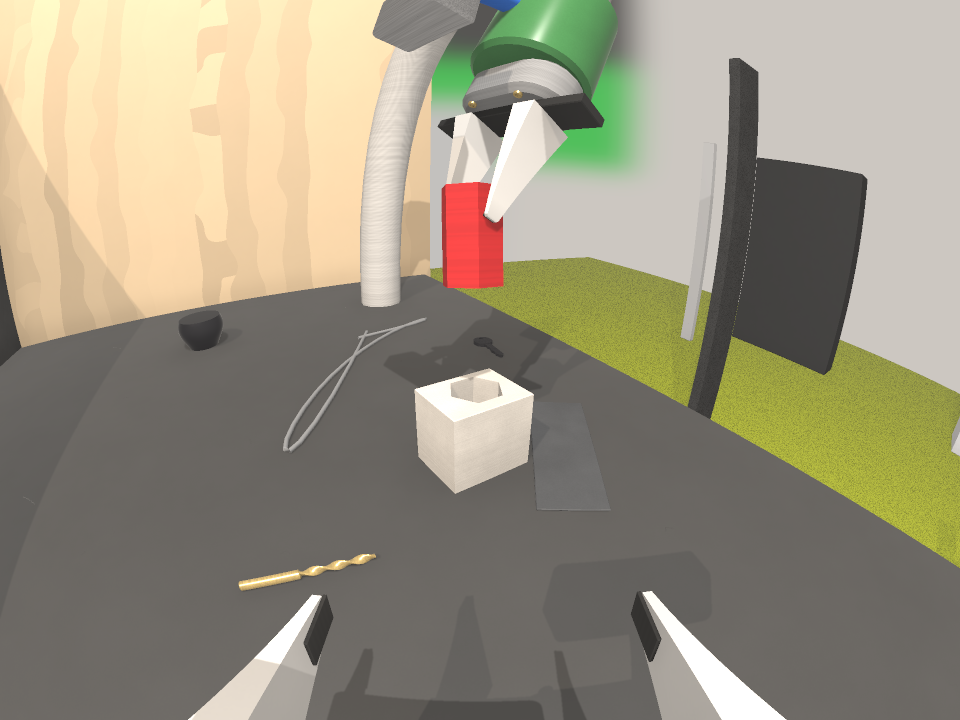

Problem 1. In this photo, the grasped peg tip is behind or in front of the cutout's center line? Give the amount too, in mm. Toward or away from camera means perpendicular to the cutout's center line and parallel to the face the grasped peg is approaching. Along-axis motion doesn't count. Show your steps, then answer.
Lower end at [472, 285], cutout at [475, 389]
Gap along the axis ≈ 60.1 mm
Pushed straight in, it lands at [470, 390]
Its miss has a component of 1.5 px toward the viewer
Scale that way ≈ 0.81 px/mm
Offset = 1.5 / 0.81 = 1.9 mm
So: 1.9 mm in front
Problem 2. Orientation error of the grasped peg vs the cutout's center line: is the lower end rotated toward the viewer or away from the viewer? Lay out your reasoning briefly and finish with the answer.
If it were straight, the grasped peg would be seen about 77° from end-on
It's seen about 85° from end-on
Its rear end leans 85 - 77 = 8° away from the viewer, so its lower end points toward the viewer
So: toward
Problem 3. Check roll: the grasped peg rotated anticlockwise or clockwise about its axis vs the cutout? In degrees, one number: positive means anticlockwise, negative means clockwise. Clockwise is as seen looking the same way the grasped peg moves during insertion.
7
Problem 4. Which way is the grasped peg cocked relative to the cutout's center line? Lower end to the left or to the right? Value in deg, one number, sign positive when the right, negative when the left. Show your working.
Lower end at [472, 285]
50 mm back along its center line: [471, 188]
If it were straight, that would be at [474, 187]
The difference has a component of 3.3 px to the left
At about 2.02 px/mm, that's 3.3 / 2.02 = 1.6 mm
Its rear end leans asin(1.6 / 50) = 2° that way, so its lower end points to the right
So: 2
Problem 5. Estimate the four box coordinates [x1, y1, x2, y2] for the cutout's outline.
[450, 377, 502, 402]
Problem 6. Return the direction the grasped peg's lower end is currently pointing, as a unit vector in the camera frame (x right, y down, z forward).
[0.01, 0.97, 0.25]
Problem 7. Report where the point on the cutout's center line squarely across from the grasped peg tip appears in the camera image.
[477, 285]
